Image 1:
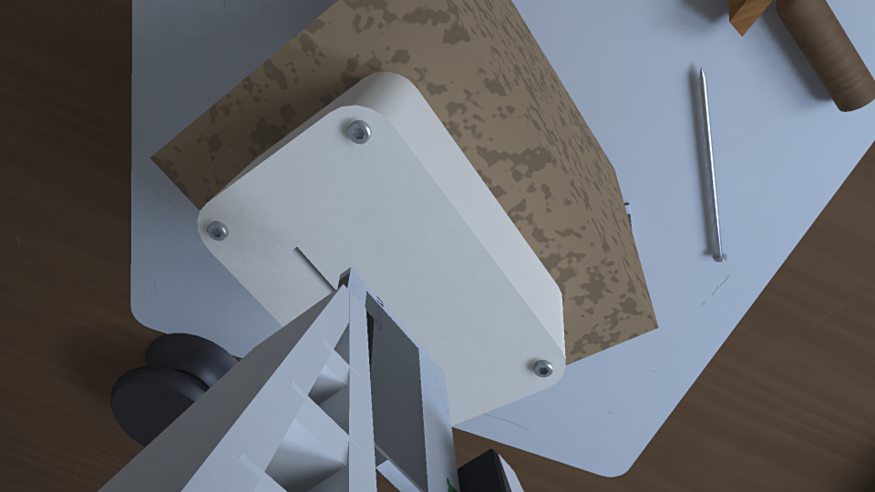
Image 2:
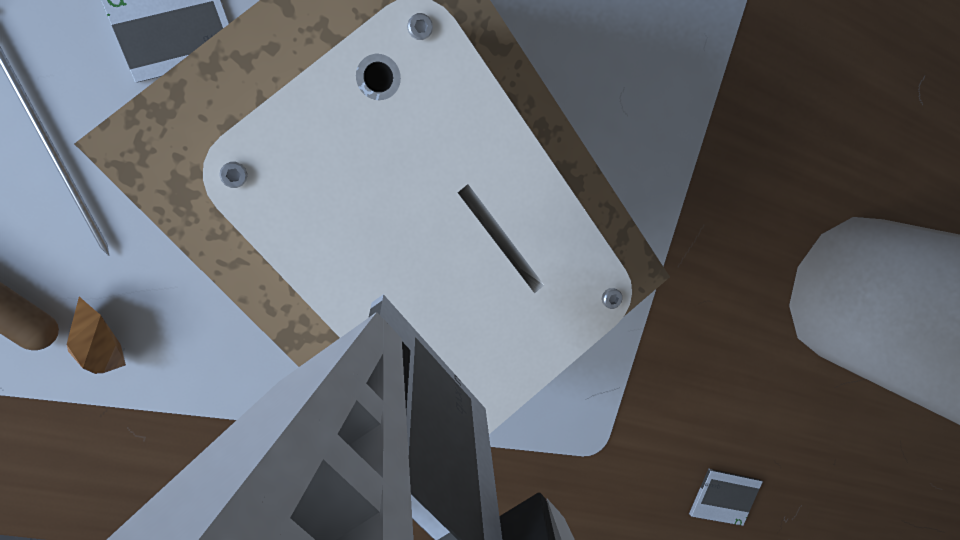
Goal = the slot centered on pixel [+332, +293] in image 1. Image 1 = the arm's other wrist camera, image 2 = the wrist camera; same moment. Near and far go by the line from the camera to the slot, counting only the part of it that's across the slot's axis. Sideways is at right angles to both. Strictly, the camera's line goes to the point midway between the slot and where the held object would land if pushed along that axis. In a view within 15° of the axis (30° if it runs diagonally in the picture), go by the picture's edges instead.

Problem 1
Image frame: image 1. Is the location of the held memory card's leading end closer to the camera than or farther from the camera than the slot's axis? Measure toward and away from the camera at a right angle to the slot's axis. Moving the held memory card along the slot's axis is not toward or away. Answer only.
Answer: closer

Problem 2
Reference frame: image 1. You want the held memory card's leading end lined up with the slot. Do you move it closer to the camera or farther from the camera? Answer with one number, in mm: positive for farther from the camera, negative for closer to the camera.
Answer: 17

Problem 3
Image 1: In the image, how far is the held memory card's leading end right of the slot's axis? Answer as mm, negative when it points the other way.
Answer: 12

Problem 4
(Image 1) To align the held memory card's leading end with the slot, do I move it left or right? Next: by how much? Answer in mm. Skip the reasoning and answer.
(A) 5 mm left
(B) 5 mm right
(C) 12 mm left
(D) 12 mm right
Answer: C

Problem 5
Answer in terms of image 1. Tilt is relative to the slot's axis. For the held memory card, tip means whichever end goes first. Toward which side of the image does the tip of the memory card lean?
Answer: Left

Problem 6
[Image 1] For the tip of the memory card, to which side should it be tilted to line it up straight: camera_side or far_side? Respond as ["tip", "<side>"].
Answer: ["tip", "camera_side"]

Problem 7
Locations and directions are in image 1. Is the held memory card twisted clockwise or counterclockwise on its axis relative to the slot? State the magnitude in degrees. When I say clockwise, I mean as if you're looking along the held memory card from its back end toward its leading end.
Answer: counterclockwise, 0.5 degrees
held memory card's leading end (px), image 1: (394, 324)
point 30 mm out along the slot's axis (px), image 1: (275, 400)
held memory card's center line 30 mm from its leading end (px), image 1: (394, 462)
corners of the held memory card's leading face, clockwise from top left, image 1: (340, 273), (351, 266), (444, 370), (433, 377)
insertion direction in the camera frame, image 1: [0.15, -0.50, 0.85]
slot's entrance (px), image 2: (502, 240)
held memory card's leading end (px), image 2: (431, 357)
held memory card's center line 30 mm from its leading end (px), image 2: (429, 508)
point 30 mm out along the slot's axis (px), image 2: (571, 284)
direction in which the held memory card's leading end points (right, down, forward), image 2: [-0.07, -0.38, 0.92]
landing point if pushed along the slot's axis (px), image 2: (405, 311)
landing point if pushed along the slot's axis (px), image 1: (418, 253)

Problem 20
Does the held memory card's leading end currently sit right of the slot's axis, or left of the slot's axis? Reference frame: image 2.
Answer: left

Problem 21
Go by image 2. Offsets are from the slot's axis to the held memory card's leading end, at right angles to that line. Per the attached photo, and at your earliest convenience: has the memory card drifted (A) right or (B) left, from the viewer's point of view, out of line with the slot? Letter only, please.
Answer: B
